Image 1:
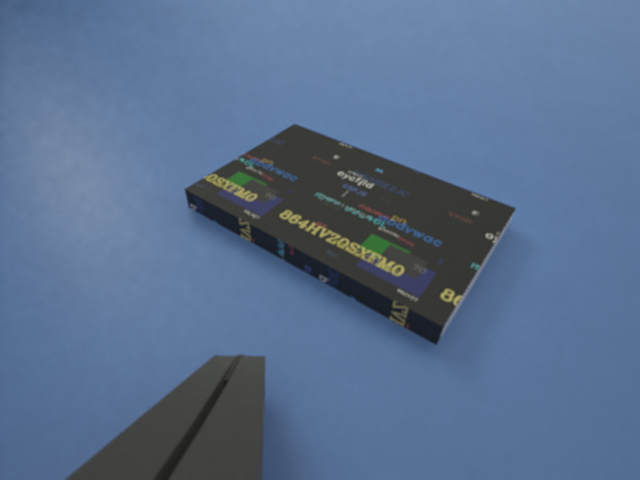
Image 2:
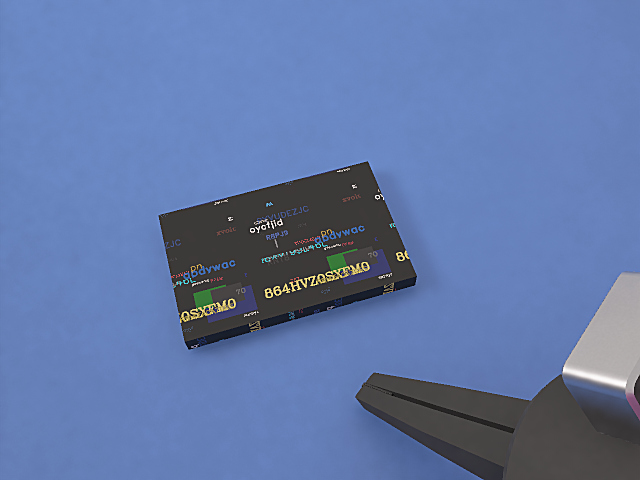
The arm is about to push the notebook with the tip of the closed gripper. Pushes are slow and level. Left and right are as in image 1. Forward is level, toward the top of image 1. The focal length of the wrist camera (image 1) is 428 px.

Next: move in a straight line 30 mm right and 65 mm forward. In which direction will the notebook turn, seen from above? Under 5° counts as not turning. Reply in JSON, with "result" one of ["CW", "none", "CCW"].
{"result": "none"}

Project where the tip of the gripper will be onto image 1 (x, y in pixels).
(330, 235)

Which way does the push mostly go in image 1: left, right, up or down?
up

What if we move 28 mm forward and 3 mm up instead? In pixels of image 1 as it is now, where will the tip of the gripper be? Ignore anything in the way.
(250, 294)

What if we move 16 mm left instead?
(188, 367)
